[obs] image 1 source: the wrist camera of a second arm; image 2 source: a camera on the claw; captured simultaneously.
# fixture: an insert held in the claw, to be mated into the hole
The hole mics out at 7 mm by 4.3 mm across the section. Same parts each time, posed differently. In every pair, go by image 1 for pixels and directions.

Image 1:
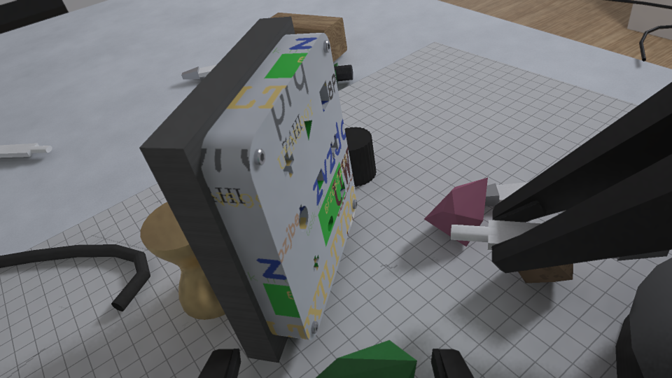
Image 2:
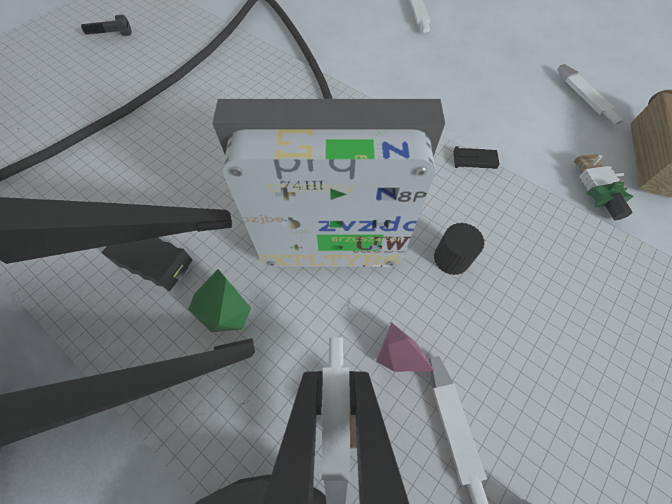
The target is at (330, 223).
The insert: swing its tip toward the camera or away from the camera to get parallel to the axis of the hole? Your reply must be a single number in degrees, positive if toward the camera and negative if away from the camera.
0

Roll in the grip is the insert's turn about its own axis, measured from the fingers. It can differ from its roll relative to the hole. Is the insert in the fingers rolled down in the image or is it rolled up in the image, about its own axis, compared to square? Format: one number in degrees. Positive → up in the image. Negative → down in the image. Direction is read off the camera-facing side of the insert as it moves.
0
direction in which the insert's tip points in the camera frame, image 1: [-0.96, -0.04, 0.29]

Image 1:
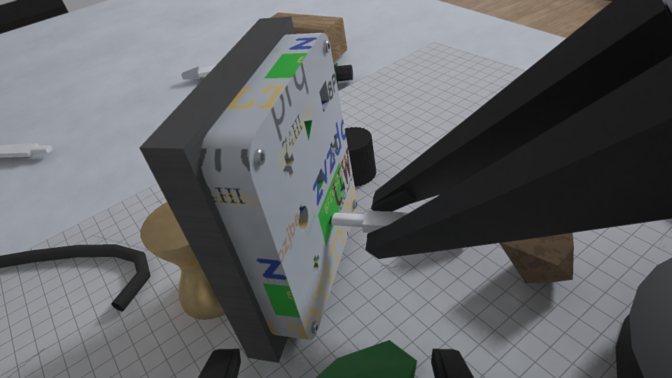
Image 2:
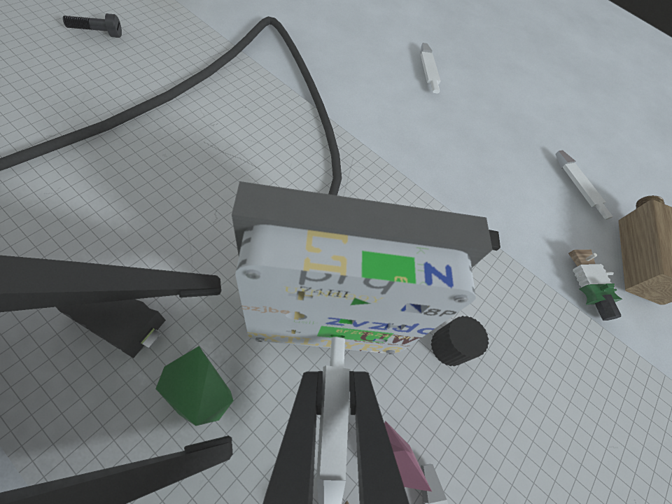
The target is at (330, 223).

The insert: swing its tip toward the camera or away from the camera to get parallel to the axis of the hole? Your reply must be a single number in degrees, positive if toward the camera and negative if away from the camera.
0

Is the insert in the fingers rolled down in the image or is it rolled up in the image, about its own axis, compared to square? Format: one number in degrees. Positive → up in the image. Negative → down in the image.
25
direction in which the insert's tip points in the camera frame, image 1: [-0.96, -0.04, 0.29]

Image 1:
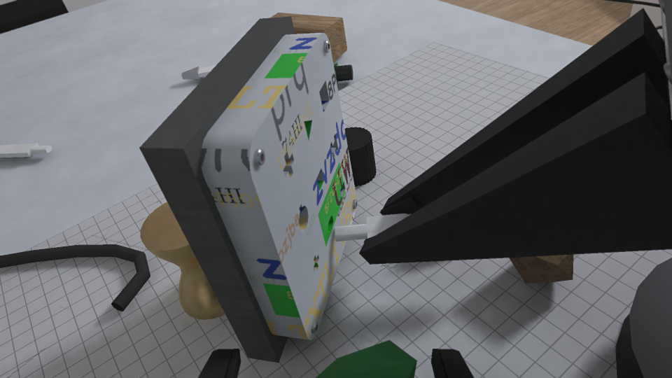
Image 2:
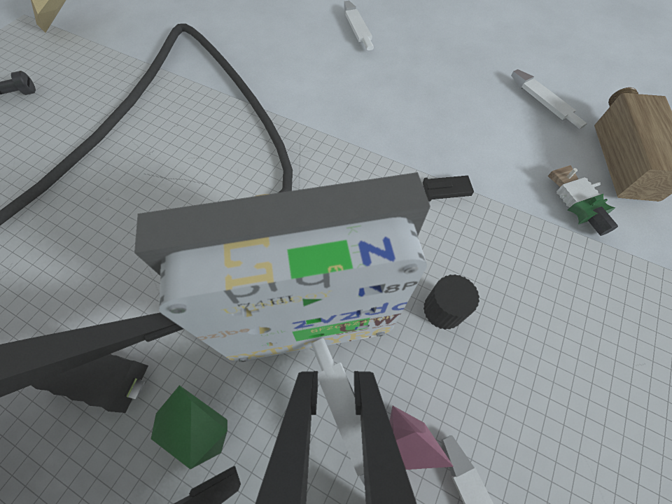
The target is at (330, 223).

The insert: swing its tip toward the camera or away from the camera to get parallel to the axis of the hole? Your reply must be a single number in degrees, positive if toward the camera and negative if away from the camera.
-10

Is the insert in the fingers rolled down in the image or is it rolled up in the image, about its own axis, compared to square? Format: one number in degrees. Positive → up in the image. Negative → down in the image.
-13
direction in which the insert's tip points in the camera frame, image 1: [-0.99, 0.10, 0.11]

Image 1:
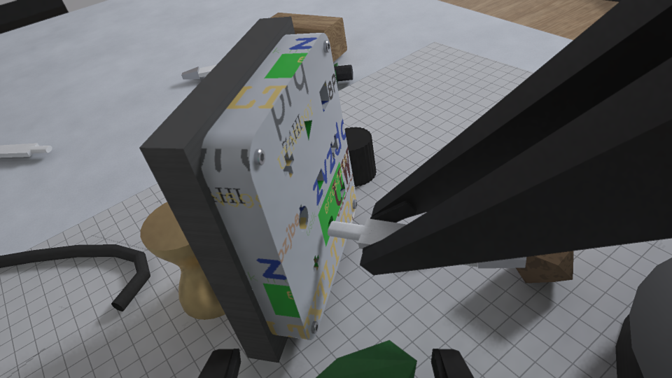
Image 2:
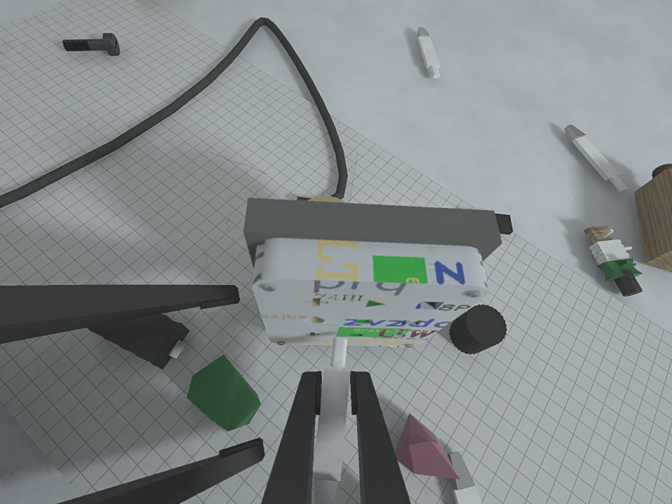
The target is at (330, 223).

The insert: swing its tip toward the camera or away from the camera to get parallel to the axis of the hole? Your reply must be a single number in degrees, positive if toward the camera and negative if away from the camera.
4
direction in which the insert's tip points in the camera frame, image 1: [-0.92, -0.11, 0.37]

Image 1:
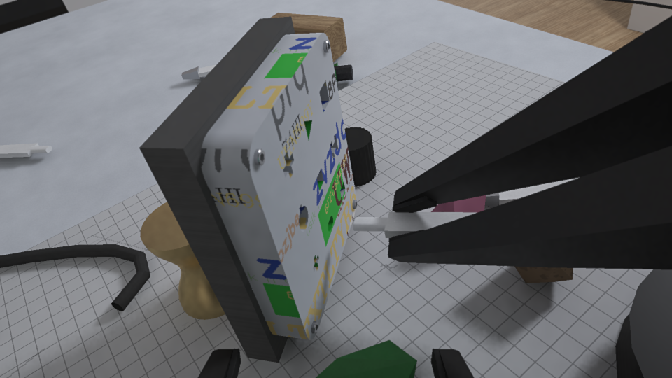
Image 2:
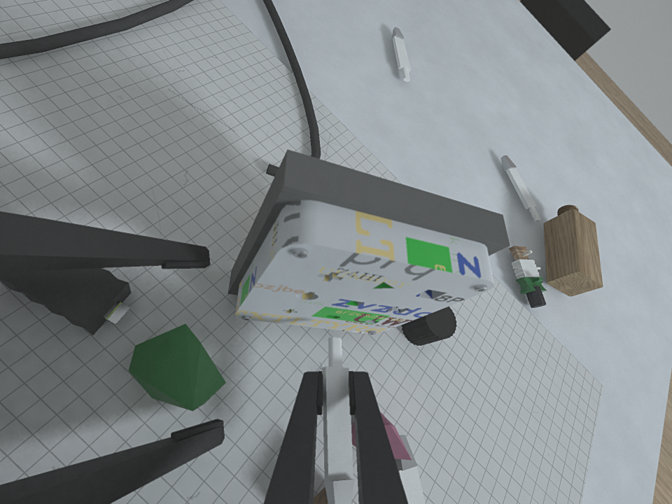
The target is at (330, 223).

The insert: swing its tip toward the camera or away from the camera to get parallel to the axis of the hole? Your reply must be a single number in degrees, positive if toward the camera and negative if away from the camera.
1
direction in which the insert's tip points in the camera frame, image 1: [-0.95, 0.01, 0.31]

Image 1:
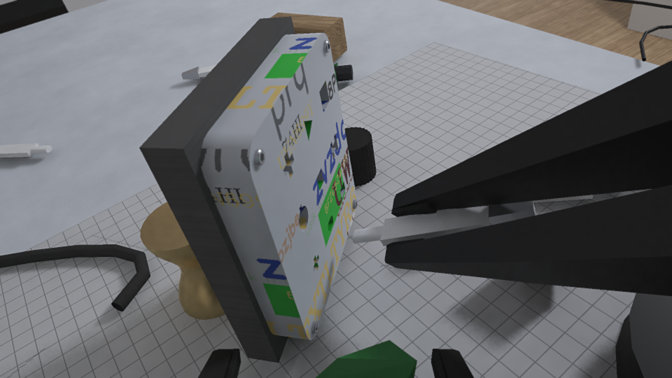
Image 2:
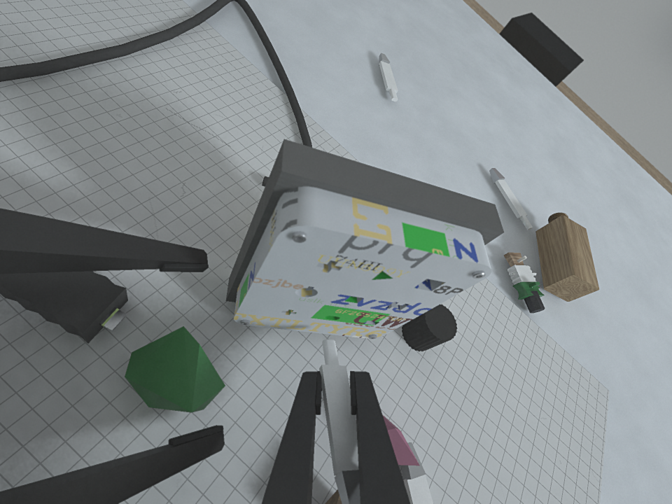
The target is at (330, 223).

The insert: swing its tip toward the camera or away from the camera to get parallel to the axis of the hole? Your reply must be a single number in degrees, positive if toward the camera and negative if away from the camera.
12
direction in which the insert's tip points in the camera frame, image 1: [-0.87, 0.19, 0.45]
